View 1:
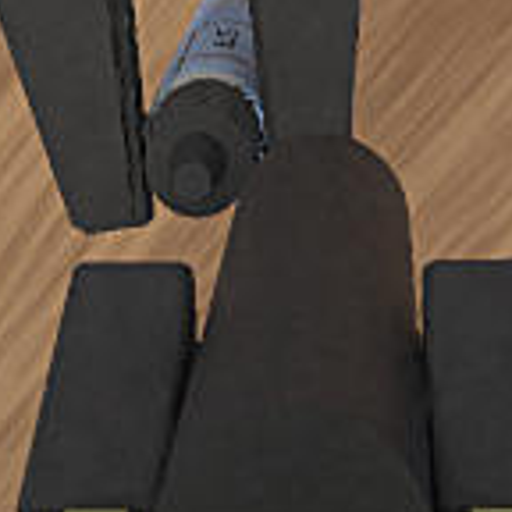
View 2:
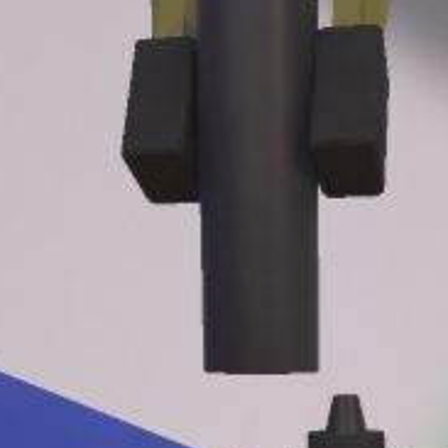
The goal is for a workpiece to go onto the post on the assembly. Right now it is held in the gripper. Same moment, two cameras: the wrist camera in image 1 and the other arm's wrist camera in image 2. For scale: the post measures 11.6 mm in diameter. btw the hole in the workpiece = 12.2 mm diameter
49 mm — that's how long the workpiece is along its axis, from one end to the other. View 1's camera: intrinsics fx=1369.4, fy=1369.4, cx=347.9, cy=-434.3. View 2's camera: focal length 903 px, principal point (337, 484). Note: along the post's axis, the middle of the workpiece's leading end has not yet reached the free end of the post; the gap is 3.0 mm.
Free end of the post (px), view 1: (191, 180)
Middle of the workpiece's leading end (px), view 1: (322, 222)
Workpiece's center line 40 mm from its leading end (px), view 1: (300, 466)
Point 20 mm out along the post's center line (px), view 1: (162, 270)
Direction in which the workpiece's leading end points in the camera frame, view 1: [0.01, 0.10, 1.00]
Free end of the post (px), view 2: (345, 395)
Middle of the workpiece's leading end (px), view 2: (261, 372)
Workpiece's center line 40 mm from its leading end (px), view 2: (257, 70)
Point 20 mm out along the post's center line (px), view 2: (344, 243)
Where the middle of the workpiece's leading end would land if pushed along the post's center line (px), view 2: (262, 394)
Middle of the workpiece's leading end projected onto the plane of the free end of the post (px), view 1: (322, 210)
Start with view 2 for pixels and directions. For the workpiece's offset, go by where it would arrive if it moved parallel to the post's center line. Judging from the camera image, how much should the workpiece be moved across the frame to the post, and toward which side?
11.5 mm toward the right
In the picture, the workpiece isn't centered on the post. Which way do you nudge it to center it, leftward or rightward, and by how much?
Rightward, 11.5 mm
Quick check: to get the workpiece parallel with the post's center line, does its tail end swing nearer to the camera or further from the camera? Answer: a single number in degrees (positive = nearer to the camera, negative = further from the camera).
0
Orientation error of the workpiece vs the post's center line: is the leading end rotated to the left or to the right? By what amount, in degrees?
Left, 1 degree
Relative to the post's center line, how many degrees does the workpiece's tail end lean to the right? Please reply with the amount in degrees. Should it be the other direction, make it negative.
1
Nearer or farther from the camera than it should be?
farther
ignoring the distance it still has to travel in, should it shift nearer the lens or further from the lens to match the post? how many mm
nearer the lens, 5.0 mm
